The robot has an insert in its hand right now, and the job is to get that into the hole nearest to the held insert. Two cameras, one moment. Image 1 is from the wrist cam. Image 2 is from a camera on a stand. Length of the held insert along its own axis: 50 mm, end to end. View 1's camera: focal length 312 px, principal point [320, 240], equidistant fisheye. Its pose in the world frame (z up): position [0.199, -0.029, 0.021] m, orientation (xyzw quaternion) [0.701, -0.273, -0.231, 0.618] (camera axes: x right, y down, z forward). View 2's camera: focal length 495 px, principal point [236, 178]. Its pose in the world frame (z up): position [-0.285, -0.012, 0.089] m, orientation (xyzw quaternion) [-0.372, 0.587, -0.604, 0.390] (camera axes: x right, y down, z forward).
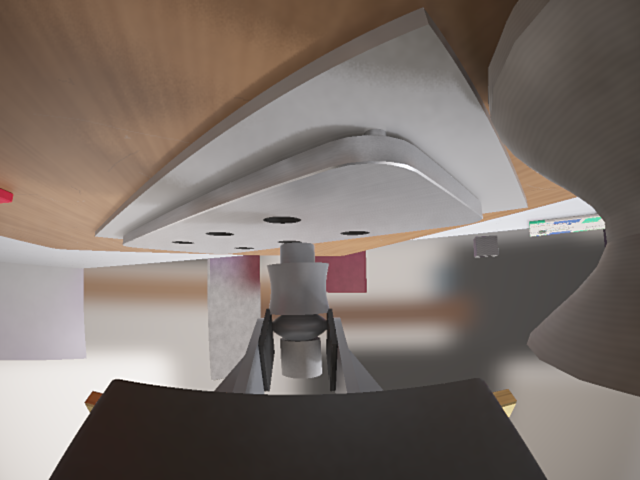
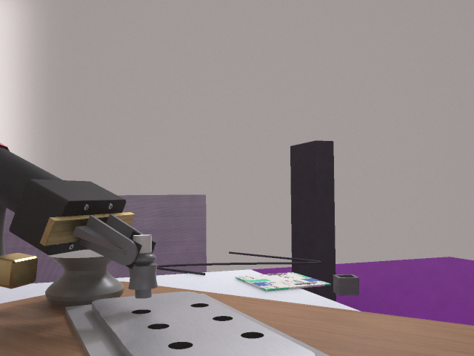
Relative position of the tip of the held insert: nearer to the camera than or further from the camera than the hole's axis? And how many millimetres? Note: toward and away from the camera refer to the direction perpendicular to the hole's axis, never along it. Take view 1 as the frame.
2.0 mm nearer
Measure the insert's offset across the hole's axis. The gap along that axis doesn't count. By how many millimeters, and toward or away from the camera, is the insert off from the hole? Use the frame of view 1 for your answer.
2.0 mm toward the camera.
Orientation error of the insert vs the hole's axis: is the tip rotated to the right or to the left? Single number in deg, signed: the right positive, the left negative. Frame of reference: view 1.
-1
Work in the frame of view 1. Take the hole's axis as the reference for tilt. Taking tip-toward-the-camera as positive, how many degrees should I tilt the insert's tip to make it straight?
2 degrees
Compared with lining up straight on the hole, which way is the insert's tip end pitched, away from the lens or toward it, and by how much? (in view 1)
Away from the lens, 2°
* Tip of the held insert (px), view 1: [297, 245]
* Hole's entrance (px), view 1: [282, 220]
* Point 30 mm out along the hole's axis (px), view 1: [282, 296]
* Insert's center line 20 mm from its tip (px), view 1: [298, 297]
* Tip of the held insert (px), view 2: [143, 297]
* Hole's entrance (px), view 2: [141, 311]
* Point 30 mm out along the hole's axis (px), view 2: [141, 273]
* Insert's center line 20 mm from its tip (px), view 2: [142, 272]
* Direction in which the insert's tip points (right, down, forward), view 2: [0.03, 1.00, -0.06]
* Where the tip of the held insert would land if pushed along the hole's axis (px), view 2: [143, 309]
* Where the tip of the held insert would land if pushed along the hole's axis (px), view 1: [297, 219]
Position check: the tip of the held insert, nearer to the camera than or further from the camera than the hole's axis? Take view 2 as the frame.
Further
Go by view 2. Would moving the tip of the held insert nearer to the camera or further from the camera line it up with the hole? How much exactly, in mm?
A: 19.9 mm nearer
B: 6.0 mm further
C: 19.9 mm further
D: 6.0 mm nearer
D
